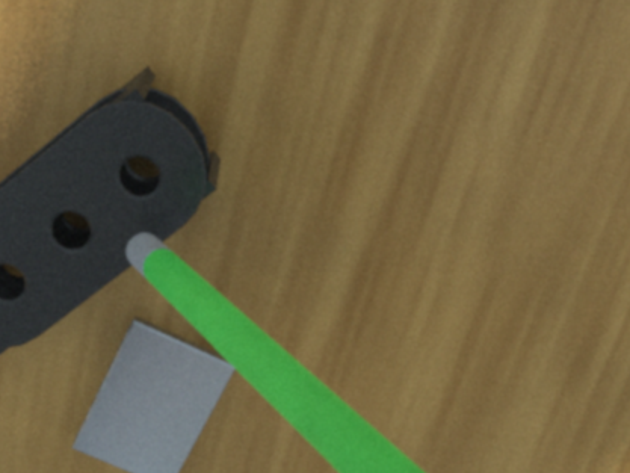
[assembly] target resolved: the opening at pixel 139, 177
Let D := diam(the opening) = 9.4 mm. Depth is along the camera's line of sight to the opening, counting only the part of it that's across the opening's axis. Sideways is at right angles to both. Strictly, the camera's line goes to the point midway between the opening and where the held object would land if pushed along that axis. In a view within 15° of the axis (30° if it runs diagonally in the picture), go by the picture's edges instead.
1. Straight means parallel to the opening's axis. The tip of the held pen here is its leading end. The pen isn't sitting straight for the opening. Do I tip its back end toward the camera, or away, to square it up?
Away
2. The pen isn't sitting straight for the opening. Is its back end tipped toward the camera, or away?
Toward
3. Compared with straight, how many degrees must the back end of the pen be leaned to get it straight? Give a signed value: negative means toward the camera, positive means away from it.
+11°
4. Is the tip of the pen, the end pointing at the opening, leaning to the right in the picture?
No
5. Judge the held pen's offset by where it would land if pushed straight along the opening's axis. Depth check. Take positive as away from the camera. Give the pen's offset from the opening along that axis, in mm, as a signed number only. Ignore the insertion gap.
+13
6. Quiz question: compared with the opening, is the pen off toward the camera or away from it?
Away from it
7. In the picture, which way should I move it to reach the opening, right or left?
left
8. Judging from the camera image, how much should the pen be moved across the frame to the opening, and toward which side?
6 mm toward the left
